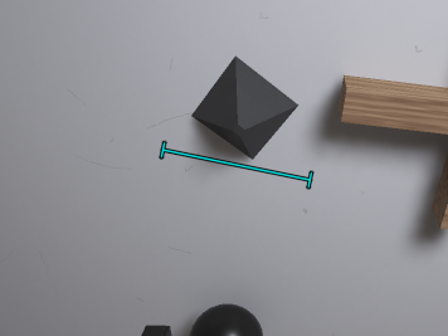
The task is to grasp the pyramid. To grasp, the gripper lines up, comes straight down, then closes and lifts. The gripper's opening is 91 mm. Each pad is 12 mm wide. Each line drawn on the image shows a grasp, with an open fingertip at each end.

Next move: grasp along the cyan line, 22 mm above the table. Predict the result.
The fingers miss it, and close on air.
